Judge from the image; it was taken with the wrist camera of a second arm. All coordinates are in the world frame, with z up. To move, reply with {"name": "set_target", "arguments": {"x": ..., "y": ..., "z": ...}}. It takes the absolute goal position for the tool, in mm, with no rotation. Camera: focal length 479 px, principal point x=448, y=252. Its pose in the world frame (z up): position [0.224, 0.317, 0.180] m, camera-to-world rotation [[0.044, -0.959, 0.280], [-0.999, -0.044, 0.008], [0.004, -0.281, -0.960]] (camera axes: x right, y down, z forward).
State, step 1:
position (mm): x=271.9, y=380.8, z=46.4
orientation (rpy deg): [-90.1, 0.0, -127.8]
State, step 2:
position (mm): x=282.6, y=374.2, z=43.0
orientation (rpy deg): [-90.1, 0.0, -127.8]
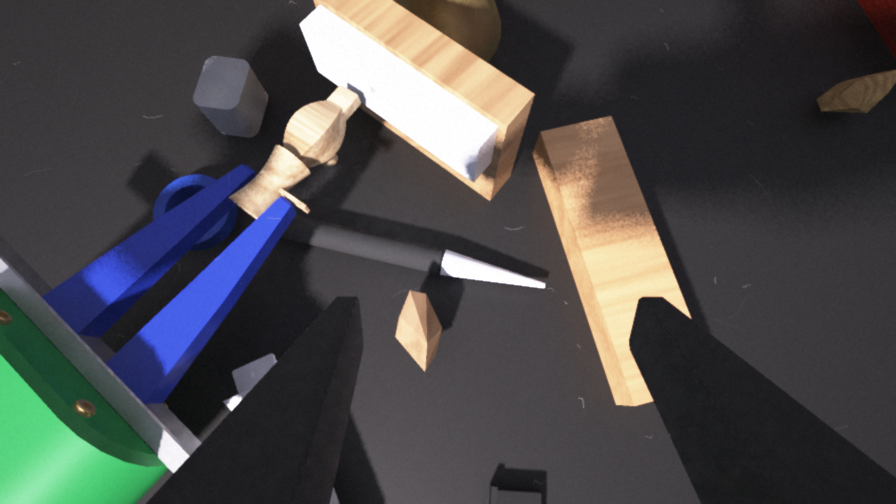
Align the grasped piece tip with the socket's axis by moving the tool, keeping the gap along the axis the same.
{"name": "set_target", "arguments": {"x": 276.1, "y": 365.2, "z": 47.1}}

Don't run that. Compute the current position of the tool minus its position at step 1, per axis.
x=10.7, y=-6.6, z=-3.4

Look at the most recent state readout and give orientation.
[-90.1, 0.0, -127.8]
